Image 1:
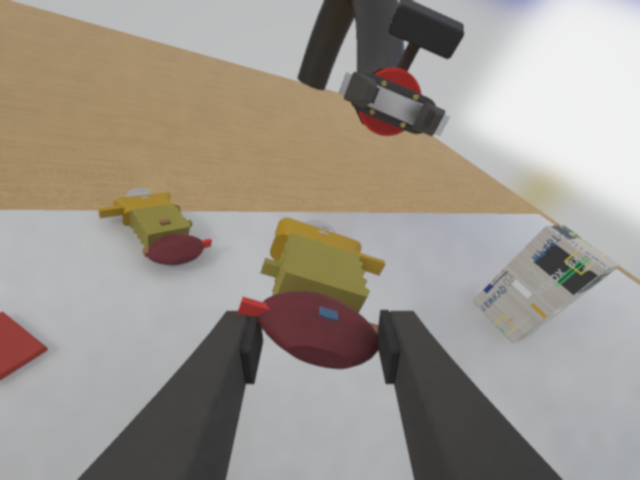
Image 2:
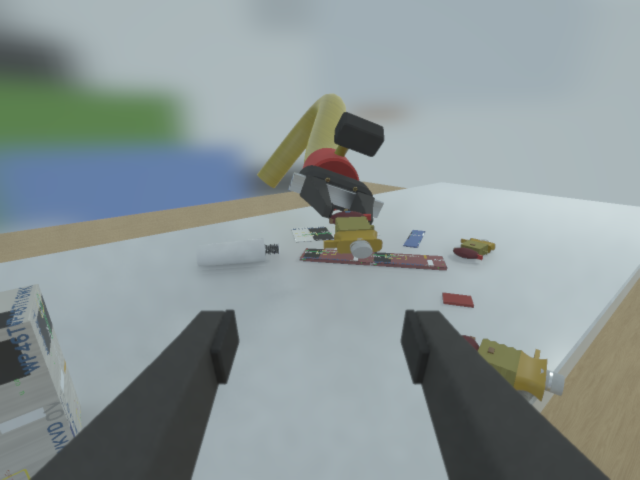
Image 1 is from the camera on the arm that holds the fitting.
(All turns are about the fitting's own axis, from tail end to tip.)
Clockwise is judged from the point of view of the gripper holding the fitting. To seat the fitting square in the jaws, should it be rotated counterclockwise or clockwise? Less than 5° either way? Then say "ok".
counterclockwise
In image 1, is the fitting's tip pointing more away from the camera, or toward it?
away
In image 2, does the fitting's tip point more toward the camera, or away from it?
toward
